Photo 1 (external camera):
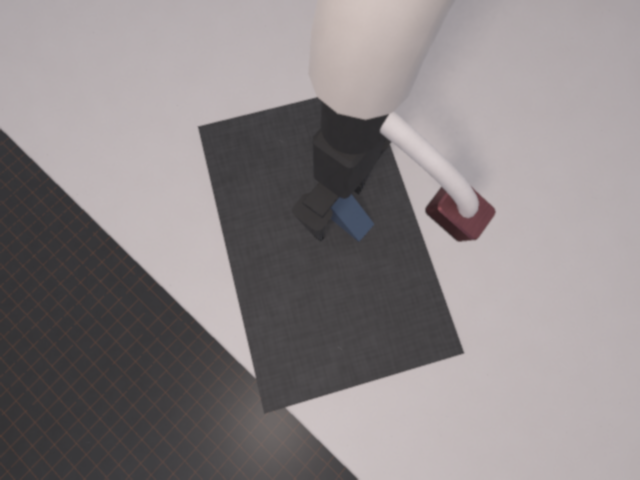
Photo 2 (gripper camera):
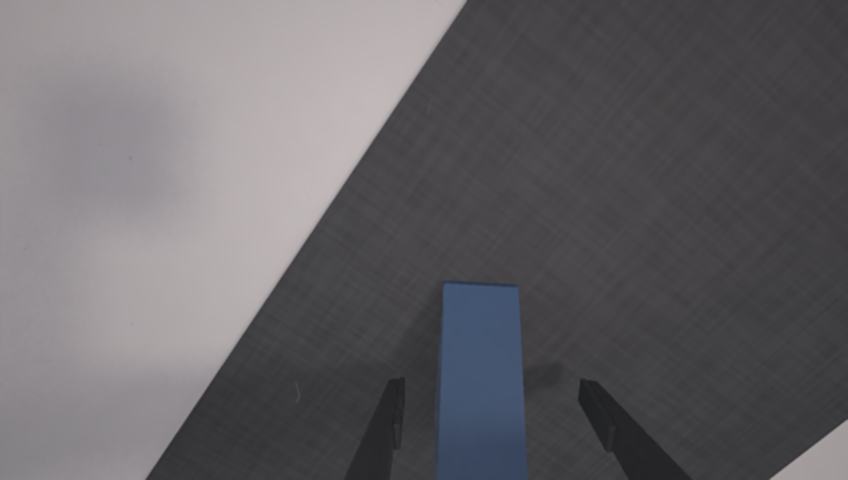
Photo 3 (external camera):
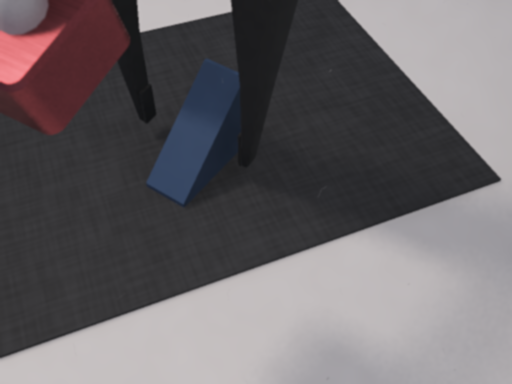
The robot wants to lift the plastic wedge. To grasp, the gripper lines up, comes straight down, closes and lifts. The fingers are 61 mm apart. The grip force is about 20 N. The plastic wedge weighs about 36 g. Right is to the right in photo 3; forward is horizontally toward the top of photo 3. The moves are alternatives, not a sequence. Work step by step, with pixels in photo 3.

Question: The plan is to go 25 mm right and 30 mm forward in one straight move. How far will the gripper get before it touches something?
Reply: Path of the gripper's tip: [195, 139] to [242, 103]
Height above the table: 11 mm to 11 mm
Nothing is in the way.
Answer: All the way

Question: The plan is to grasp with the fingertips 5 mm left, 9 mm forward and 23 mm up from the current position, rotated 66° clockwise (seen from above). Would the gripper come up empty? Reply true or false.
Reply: Open fingertips: [171, 137] and [195, 62]
Their height above the table: 33 mm
Way in: clear.
The fingers overlap it by 6 mm from their tips.
They meet a corner or a slope.
That's too steep for friction to hold.
Answer: true

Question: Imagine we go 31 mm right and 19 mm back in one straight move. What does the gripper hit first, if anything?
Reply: Path of the gripper's tip: [195, 139] to [251, 165]
Height above the table: 11 mm to 11 mm
After 23 mm, a finger hits the plastic wedge at [180, 139].
Answer: The plastic wedge
